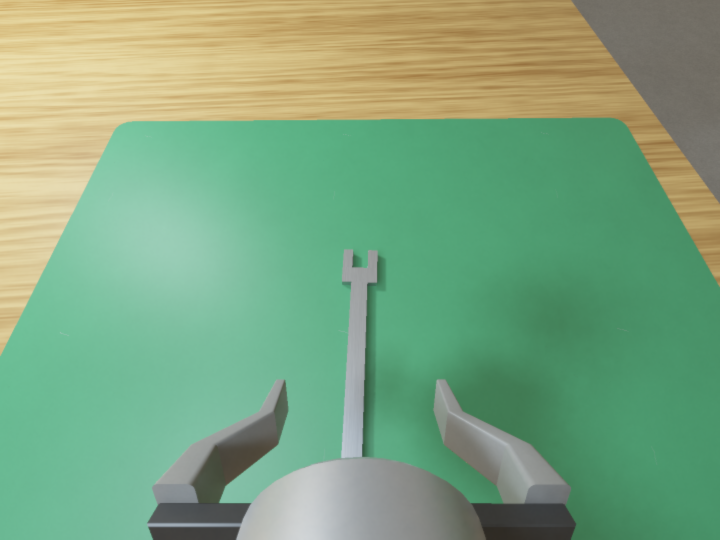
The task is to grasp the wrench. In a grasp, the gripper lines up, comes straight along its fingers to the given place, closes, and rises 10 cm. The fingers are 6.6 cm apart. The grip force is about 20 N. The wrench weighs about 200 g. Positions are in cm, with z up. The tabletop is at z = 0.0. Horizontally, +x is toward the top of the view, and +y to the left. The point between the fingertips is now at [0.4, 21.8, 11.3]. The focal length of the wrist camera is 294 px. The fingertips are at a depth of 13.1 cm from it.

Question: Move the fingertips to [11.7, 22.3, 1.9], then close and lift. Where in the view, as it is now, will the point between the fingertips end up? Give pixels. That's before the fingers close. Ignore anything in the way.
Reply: [355, 264]

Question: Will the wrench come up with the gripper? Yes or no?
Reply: No
